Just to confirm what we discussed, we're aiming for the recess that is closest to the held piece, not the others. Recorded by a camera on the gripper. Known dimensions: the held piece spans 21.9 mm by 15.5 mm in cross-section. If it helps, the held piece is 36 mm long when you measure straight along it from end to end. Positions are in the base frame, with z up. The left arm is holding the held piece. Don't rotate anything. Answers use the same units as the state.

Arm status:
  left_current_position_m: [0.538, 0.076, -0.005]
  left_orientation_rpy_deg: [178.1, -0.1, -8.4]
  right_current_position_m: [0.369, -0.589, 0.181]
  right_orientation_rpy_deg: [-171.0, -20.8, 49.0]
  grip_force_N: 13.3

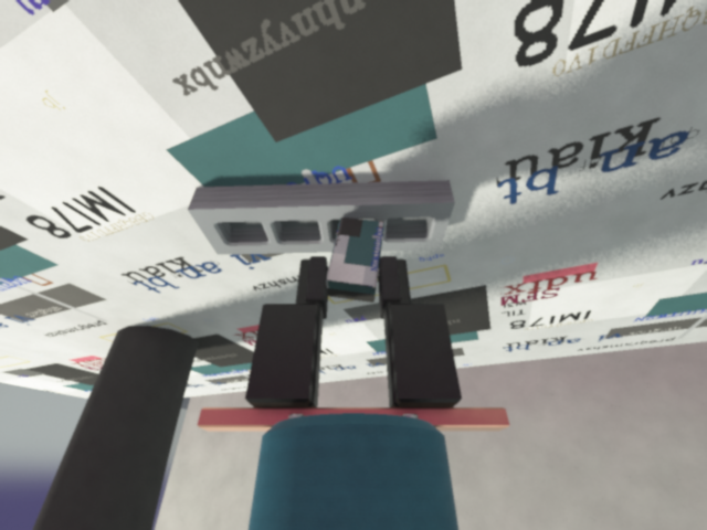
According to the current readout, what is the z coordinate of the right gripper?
0.181
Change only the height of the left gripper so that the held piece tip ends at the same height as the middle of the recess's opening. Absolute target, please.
[0.538, 0.076, -0.008]
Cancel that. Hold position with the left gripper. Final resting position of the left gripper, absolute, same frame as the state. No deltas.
[0.538, 0.076, -0.005]
